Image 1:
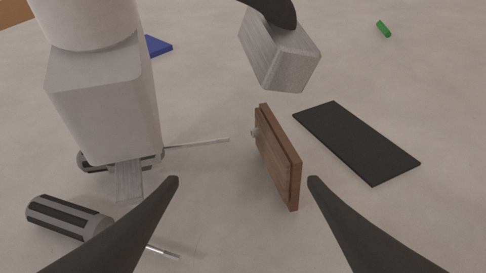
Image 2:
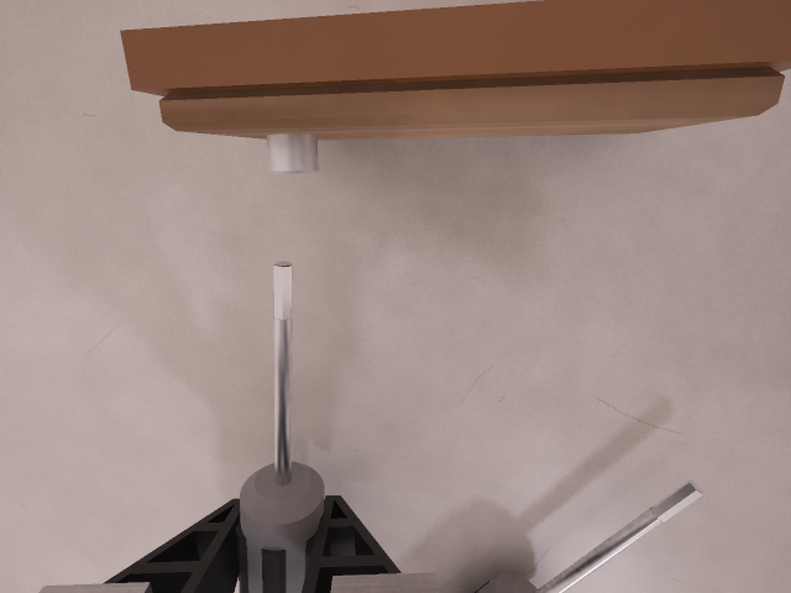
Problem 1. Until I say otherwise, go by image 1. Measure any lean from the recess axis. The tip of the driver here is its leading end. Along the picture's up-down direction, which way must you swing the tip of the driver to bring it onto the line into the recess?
Upward

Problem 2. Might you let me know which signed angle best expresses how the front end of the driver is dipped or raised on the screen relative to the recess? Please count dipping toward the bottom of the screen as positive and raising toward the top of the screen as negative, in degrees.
+3°

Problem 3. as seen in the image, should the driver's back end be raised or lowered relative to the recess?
it should be lowered.

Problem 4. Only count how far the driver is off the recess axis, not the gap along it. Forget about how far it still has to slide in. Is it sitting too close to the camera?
No

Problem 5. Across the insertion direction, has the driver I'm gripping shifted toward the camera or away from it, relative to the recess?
It has shifted away from the camera.

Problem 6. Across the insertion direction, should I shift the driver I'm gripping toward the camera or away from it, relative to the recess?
I should shift it toward the camera.

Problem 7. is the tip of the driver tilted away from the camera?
no

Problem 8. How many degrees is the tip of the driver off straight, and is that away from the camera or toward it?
6°, toward the camera

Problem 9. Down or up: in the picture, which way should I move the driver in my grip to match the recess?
up
